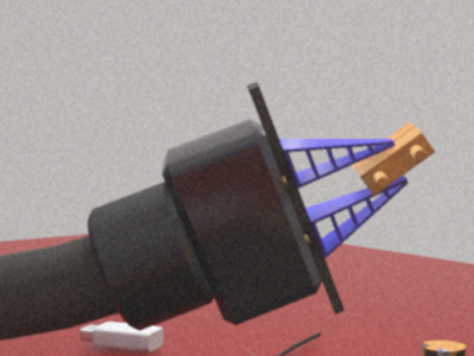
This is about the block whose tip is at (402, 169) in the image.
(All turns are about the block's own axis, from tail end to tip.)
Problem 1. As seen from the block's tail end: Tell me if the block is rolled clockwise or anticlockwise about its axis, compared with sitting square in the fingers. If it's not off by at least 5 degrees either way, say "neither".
Clockwise
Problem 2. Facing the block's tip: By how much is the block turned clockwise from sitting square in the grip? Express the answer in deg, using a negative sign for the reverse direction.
-15
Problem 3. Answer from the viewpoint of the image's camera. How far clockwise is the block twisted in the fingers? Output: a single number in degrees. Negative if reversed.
-15
